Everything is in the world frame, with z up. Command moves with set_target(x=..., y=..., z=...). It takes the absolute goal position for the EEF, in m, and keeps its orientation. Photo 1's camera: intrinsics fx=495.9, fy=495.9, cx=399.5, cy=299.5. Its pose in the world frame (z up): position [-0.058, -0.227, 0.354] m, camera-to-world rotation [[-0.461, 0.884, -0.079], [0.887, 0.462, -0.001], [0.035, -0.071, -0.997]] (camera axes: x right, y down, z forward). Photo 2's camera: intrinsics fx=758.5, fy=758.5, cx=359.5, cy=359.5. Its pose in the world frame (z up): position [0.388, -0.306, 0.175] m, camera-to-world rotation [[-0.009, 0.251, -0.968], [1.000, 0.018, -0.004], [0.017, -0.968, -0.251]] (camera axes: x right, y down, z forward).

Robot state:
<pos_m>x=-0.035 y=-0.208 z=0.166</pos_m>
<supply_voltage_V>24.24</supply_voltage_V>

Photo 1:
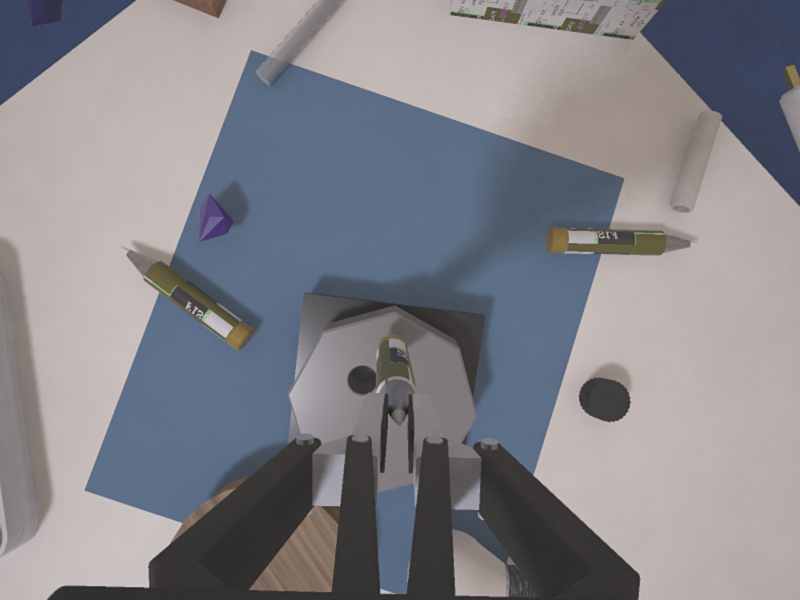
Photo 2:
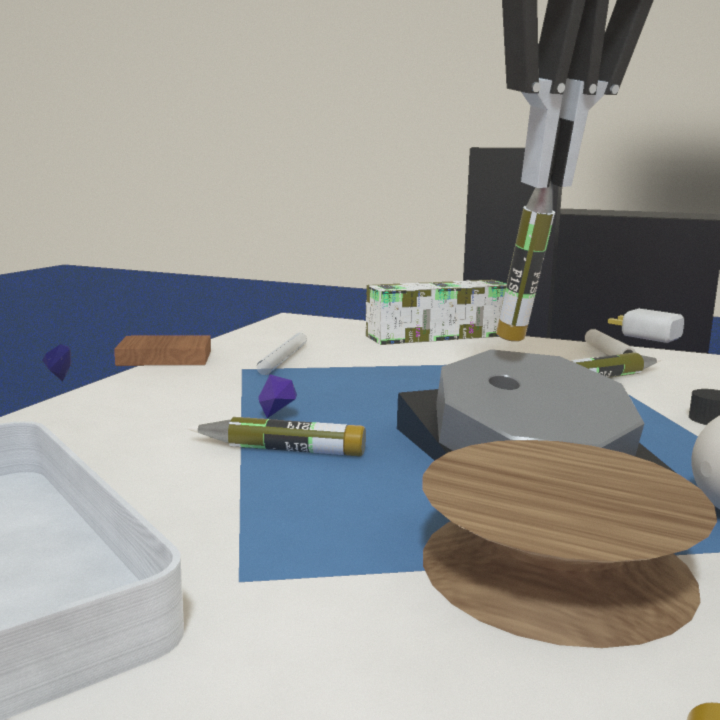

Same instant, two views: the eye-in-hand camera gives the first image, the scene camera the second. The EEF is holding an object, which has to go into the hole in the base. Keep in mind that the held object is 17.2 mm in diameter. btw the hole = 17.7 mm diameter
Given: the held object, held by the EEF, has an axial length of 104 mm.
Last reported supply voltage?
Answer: 24.24 V

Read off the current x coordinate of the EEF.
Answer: -0.035
